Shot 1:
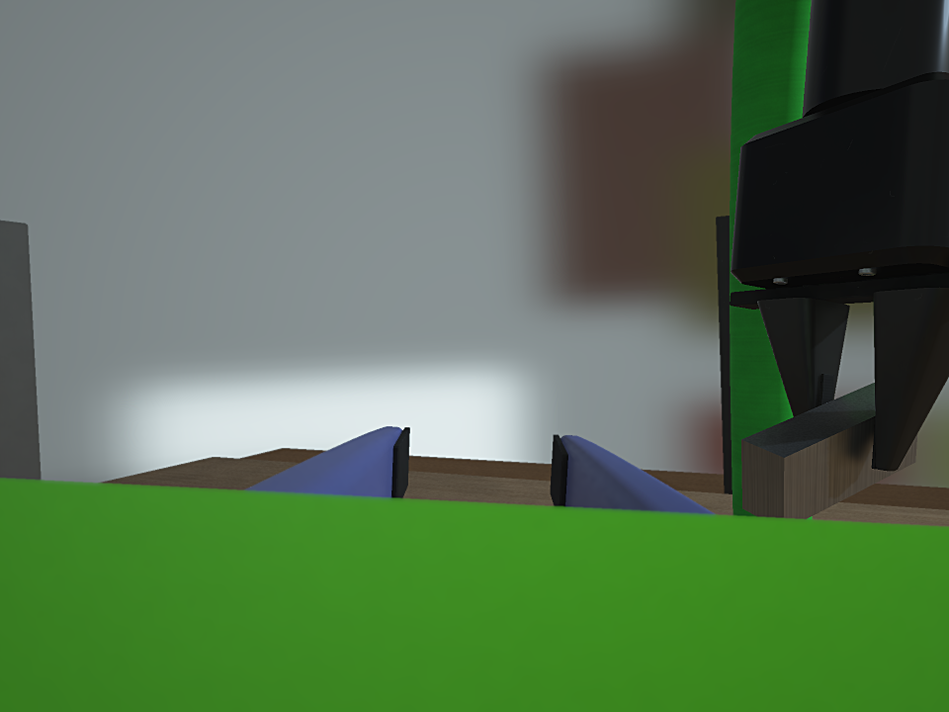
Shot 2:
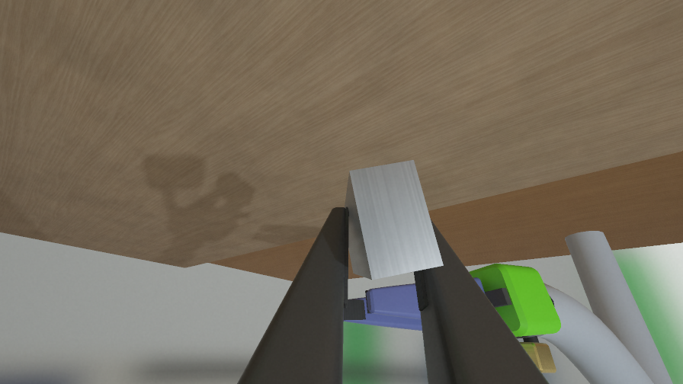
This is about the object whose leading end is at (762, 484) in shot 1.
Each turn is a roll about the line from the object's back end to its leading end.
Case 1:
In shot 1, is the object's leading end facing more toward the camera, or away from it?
Toward

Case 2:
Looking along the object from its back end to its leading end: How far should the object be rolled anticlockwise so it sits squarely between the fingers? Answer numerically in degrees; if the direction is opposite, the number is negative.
-13
